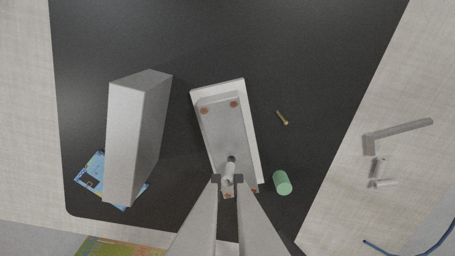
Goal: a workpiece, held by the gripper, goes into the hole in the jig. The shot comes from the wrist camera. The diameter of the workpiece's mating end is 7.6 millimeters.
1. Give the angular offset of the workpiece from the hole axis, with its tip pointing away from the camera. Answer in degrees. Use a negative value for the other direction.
-0.6
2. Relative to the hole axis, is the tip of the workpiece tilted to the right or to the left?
right
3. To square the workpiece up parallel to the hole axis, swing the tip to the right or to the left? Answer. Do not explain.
left
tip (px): [230, 165]
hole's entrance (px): [231, 160]
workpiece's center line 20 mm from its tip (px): [227, 178]
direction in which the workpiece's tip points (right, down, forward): [0.13, -0.40, 0.91]
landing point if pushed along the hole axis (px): [230, 159]
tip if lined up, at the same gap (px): [231, 165]
